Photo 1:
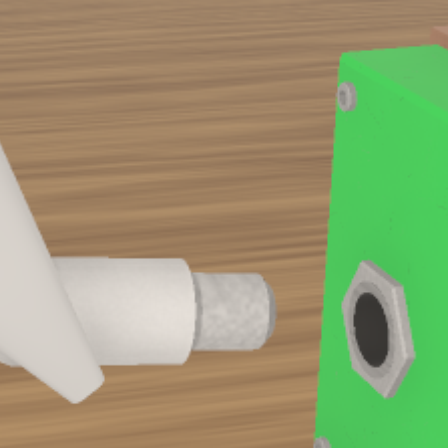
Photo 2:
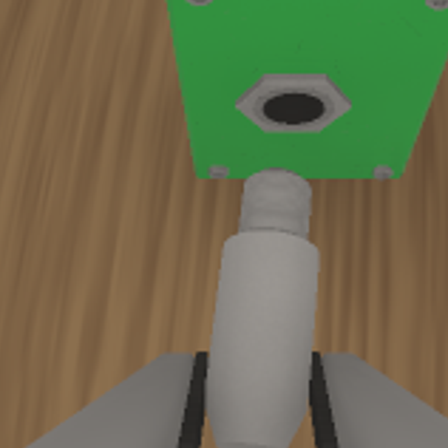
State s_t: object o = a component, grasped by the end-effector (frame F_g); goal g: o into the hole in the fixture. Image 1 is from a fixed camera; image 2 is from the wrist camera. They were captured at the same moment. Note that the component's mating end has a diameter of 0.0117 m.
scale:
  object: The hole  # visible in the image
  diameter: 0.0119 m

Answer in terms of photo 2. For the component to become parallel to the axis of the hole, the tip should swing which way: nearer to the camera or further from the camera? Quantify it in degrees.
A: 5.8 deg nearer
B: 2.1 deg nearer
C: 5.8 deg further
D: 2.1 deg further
A
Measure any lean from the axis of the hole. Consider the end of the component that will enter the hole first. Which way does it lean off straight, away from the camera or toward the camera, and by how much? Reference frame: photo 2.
Away from the camera, 5.8°
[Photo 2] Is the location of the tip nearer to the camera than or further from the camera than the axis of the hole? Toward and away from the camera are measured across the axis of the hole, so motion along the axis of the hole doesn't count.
Nearer
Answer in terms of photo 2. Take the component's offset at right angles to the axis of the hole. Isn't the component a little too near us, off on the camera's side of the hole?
Yes
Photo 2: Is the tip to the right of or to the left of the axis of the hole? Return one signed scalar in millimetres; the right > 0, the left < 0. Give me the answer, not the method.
-3
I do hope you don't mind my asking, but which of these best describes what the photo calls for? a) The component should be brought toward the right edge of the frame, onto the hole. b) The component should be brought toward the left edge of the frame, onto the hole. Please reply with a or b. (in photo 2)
a
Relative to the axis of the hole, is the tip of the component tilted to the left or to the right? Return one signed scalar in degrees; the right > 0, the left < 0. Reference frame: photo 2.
5.5
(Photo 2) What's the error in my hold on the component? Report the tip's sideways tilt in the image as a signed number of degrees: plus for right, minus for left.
5.5°
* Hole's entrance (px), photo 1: [371, 329]
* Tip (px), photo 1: [266, 311]
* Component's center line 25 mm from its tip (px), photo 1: [109, 311]
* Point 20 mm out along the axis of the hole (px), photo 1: [253, 347]
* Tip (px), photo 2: [278, 179]
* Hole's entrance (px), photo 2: [293, 109]
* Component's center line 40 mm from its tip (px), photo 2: [255, 406]
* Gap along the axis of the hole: 17 mm
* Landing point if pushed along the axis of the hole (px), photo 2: [277, 97]
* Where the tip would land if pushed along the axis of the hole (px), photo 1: [363, 297]
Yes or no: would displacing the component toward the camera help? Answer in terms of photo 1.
Yes
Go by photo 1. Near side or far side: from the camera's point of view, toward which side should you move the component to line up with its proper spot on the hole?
Near side
